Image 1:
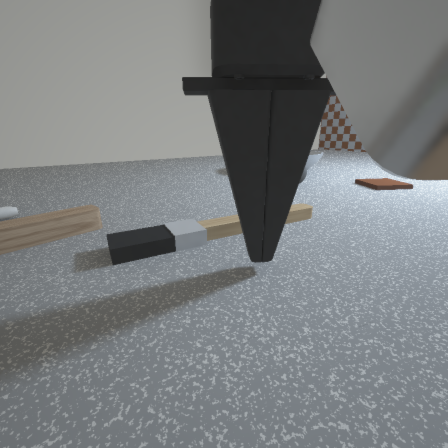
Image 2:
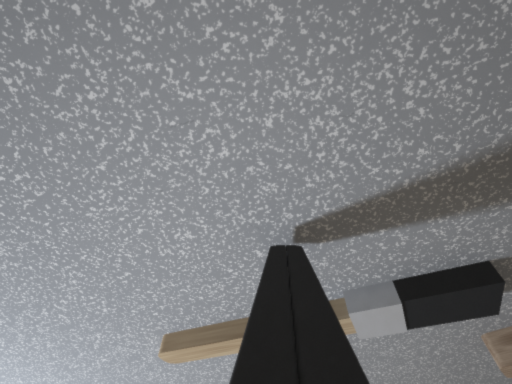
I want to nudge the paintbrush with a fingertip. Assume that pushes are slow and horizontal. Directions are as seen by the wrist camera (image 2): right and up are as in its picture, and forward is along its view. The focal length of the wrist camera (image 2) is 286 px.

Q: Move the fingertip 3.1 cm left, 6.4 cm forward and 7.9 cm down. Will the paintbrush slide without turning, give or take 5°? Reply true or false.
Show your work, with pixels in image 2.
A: The push goes from [285, 251] to [228, 349].
In image 2, it goes mostly down.
The center of mass is at [326, 320].
The push's line passes left of the center of mass.
Pushing down, left of the center of mass, turns it counterclockwise.
Answer: false

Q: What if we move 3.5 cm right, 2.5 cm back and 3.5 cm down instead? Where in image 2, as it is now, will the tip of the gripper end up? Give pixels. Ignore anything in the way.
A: [389, 363]

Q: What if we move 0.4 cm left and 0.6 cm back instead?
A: [277, 254]
